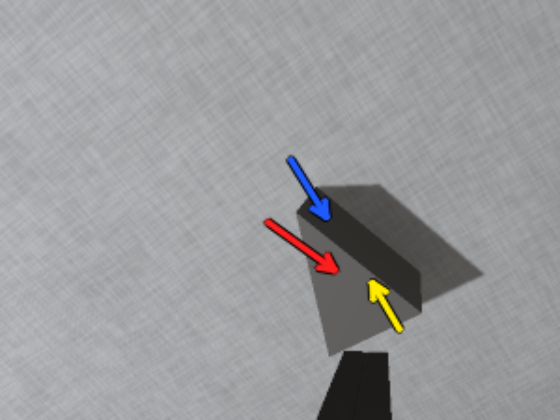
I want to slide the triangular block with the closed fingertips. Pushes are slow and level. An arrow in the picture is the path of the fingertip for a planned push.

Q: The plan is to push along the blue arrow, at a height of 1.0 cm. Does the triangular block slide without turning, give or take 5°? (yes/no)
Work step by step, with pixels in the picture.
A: The push goes from (290, 159) to (326, 217).
In the picture, it goes mostly down.
The center of mass is at (355, 275). Projected to the push's height, it's at (358, 265).
The push's line passes through the center of mass.
Pushing down, through the center of mass, slides it with almost no turn.
Answer: yes
